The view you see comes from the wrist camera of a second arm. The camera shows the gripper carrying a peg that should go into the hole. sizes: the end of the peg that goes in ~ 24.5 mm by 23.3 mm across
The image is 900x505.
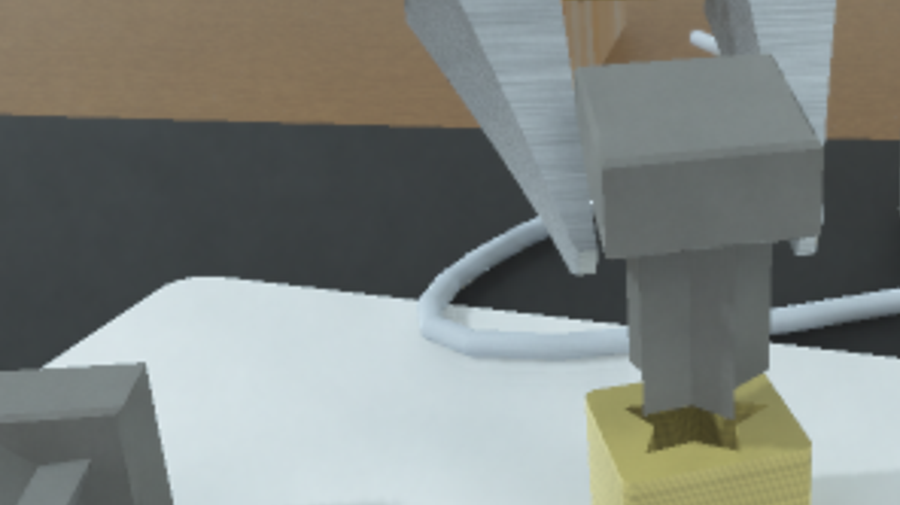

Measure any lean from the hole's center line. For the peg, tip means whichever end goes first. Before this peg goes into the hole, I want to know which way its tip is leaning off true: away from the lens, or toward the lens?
Away from the lens
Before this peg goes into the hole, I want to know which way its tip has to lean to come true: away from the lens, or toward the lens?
Toward the lens
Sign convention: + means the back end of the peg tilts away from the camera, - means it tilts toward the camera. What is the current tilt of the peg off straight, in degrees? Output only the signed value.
-7.9
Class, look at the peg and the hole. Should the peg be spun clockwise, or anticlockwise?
anticlockwise
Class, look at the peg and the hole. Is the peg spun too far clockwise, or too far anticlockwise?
clockwise
